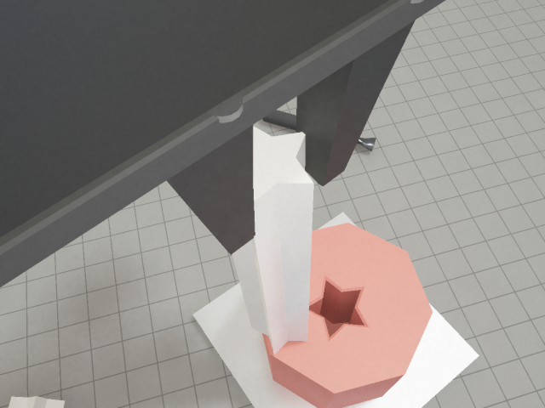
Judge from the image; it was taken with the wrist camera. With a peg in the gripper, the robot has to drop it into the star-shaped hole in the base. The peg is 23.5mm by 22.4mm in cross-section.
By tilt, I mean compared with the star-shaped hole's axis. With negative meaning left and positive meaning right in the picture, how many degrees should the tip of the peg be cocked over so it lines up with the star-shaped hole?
-1.8°

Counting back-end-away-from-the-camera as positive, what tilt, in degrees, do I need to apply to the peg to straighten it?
-1.7 degrees

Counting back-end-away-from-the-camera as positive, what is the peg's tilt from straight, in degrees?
1.7 degrees

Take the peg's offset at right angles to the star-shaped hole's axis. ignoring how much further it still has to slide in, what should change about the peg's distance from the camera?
make it farther

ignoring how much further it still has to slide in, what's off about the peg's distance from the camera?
it's too close

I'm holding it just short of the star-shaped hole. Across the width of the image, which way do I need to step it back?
To the right.

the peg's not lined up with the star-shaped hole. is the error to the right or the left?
to the left

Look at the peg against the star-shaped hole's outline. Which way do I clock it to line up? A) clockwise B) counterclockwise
A
